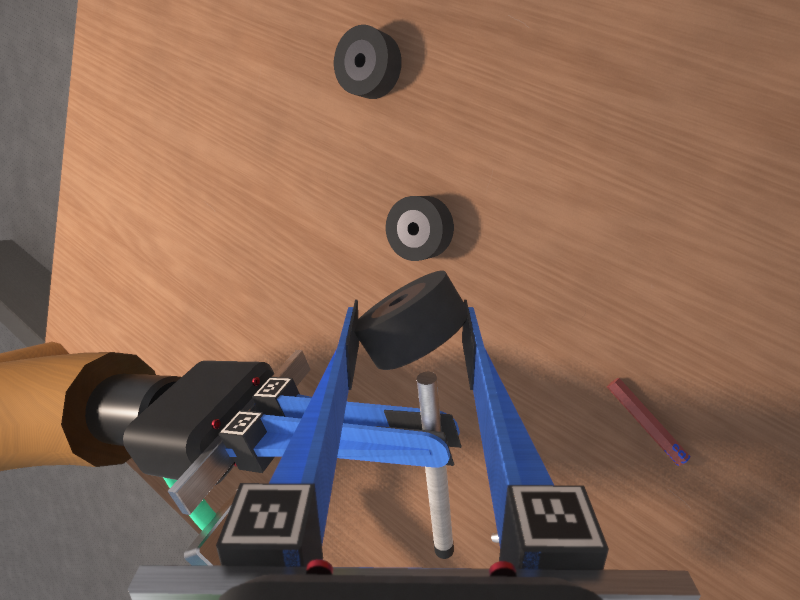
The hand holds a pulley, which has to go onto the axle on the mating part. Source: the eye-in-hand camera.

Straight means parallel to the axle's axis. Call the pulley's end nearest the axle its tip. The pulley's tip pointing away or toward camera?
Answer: toward
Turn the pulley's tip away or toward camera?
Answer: away
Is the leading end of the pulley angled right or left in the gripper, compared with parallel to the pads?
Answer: Right
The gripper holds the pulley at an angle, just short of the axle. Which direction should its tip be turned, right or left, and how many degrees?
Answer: Left, 25.2 degrees
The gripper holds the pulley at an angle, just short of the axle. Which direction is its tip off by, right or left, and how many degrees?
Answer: Right, 25.2 degrees
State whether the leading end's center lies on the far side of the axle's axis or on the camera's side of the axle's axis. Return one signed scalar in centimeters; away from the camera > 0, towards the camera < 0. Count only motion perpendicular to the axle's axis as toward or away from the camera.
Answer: +0.22
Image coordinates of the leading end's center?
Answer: (422, 338)
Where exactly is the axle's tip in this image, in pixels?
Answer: (426, 378)
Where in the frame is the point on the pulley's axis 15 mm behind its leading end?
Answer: (402, 307)
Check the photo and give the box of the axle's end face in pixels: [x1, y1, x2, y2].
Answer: [416, 371, 436, 384]
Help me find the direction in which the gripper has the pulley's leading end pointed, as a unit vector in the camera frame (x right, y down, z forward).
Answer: [0.52, 0.83, 0.19]
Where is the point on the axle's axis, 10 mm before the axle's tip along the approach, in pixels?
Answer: (424, 358)
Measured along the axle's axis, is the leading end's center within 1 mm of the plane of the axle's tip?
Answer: No
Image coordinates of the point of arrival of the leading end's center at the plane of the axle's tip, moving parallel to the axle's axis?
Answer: (426, 374)
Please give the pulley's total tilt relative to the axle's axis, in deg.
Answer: 30.7°
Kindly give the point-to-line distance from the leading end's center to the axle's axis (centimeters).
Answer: 0.22 cm
